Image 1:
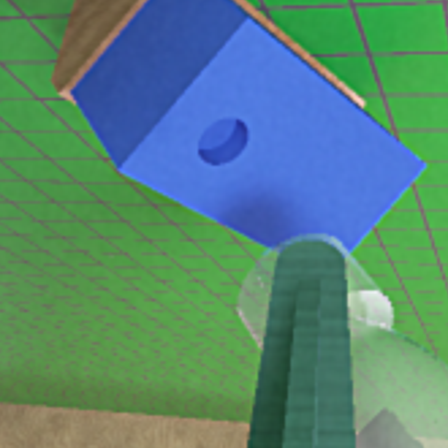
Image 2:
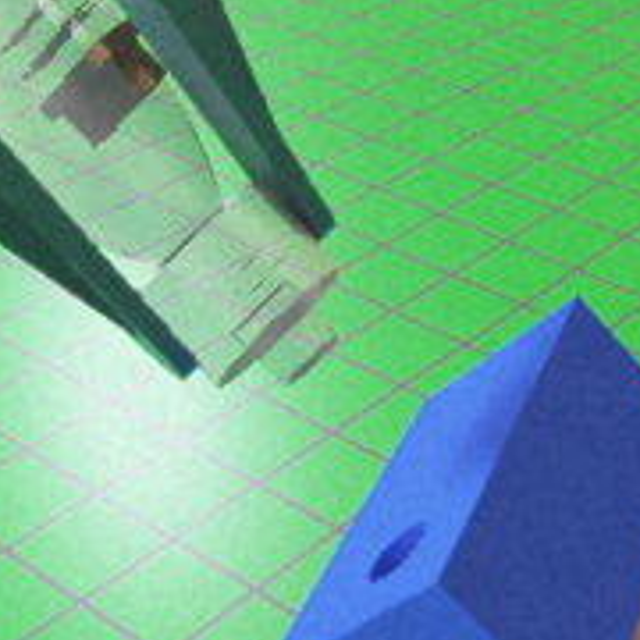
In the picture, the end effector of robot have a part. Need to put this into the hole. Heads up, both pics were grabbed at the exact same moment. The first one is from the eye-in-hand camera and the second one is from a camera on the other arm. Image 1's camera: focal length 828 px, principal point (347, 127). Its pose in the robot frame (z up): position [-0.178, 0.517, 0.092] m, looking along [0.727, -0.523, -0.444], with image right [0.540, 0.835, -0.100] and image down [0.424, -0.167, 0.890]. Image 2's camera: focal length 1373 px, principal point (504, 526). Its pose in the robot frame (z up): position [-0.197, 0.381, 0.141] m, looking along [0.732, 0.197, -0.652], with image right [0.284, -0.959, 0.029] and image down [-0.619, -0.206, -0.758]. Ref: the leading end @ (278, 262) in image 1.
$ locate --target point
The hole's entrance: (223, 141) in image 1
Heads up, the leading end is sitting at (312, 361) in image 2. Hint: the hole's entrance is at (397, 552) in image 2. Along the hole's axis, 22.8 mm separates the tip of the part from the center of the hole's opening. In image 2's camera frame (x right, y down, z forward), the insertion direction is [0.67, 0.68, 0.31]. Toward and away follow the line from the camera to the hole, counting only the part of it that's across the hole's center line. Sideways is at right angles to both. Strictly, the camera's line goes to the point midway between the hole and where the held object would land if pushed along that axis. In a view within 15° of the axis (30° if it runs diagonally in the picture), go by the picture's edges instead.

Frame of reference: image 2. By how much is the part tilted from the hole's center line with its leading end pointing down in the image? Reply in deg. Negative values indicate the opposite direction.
+1
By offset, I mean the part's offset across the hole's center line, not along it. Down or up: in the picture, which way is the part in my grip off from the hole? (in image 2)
up
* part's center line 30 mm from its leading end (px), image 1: (382, 402)
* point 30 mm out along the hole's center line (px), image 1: (310, 246)
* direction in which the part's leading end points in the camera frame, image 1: [-0.52, -0.51, 0.68]
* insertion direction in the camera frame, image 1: [-0.53, -0.50, 0.68]
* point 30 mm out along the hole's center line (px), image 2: (209, 369)
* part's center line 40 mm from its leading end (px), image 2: (36, 78)
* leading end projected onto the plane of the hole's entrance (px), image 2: (450, 500)
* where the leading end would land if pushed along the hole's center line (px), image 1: (217, 183)
